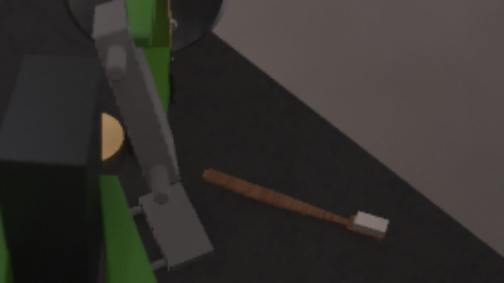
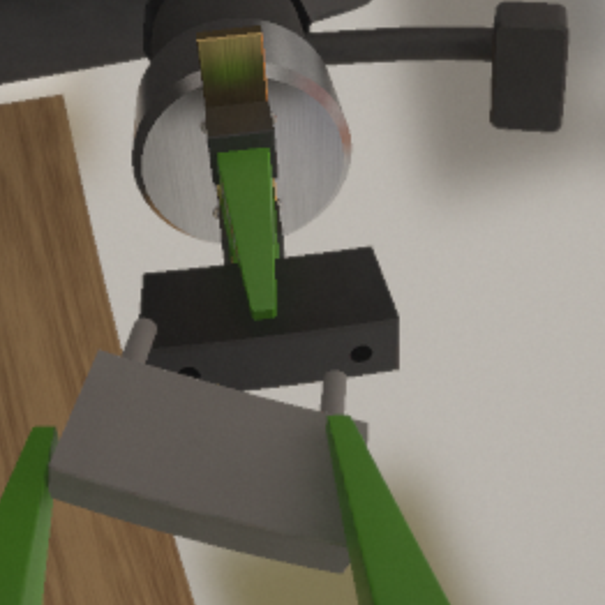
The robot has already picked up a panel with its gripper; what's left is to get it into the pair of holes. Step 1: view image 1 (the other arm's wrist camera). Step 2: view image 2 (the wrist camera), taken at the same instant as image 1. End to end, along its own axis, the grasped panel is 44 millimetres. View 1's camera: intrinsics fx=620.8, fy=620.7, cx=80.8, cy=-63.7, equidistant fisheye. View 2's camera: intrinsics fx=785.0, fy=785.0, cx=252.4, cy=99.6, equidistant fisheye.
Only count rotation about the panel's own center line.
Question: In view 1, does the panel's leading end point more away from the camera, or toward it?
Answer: Toward

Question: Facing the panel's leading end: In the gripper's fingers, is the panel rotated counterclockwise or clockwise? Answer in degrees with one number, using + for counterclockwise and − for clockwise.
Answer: 13

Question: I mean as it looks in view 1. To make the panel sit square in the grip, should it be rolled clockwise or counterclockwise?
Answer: Clockwise

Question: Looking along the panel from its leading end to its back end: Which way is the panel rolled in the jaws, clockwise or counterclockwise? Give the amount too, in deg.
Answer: Counterclockwise, 13°
